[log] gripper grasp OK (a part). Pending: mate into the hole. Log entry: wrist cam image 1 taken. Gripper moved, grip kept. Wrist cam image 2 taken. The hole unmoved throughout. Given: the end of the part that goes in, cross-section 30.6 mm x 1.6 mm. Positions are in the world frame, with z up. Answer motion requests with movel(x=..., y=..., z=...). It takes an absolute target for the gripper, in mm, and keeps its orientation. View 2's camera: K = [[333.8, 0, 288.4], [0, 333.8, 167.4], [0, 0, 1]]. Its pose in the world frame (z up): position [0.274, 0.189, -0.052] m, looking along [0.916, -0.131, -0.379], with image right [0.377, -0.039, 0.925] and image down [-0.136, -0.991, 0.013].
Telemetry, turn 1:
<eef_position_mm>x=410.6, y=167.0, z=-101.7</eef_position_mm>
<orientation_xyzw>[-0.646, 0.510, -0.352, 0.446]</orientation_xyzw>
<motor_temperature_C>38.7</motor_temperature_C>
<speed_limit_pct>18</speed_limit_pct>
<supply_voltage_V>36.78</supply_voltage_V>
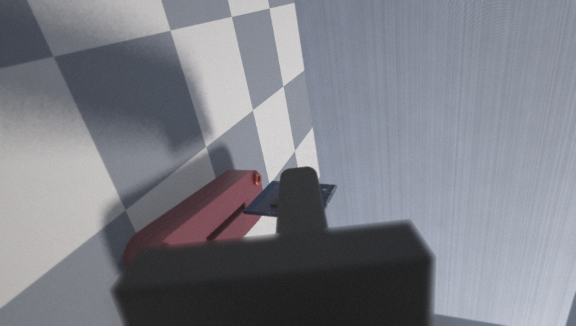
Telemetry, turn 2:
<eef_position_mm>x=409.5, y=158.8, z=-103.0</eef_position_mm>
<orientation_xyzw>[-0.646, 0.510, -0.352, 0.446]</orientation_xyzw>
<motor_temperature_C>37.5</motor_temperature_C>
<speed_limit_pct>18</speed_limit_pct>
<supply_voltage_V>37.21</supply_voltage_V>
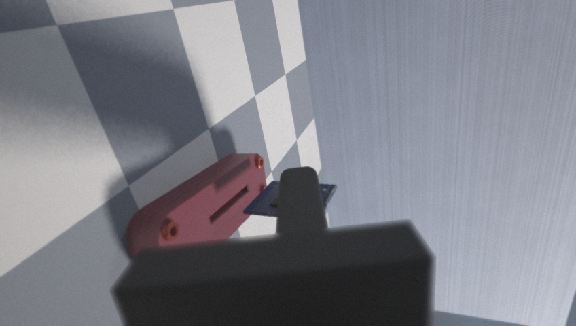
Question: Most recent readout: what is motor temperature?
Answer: 37.5 C

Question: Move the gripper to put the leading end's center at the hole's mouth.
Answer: movel(x=401.1, y=157.2, z=-112.2)

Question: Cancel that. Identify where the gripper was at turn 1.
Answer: x=410.6, y=167.0, z=-101.7
